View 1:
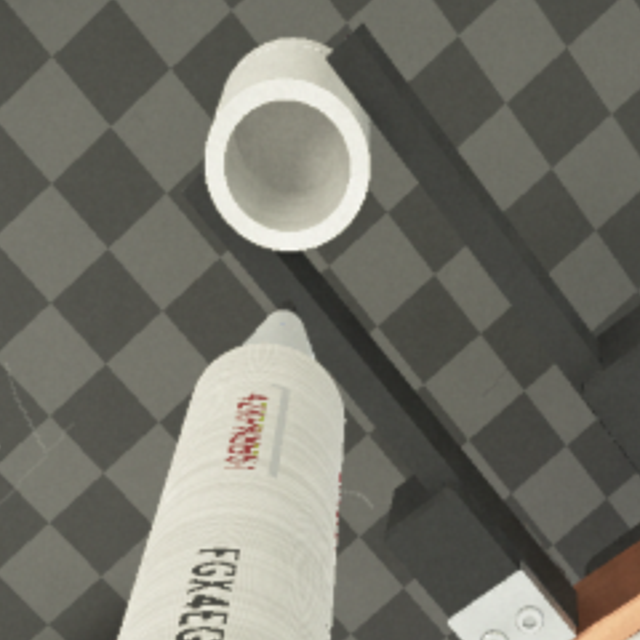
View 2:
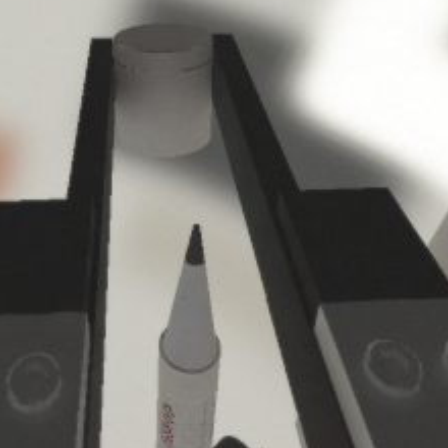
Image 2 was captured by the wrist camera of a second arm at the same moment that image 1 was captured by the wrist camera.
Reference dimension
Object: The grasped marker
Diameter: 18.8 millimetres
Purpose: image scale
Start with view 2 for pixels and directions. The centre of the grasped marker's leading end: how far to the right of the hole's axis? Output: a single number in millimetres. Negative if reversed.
8.7

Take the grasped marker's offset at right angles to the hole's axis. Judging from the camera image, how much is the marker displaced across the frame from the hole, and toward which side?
8.7 mm toward the right

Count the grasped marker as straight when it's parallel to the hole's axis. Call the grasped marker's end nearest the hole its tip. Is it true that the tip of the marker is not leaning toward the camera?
No

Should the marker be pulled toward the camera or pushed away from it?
pushed

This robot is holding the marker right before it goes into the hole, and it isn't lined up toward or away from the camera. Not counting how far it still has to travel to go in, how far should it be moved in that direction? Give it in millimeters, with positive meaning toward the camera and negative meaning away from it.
-9.9 mm

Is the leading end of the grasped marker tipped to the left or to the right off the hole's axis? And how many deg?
2° right

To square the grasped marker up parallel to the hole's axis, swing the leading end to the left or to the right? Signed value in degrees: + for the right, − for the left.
-2
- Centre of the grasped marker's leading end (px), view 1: (288, 305)
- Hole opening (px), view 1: (287, 167)
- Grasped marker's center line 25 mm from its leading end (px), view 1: (277, 363)
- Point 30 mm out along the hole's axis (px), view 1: (276, 231)
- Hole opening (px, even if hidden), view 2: (163, 133)
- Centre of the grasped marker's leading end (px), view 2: (196, 225)
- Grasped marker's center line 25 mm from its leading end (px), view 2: (192, 296)
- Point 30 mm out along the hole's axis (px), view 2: (165, 226)
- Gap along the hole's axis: 22.4 mm
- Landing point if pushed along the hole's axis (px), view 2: (197, 151)
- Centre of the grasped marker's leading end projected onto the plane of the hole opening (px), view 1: (294, 254)
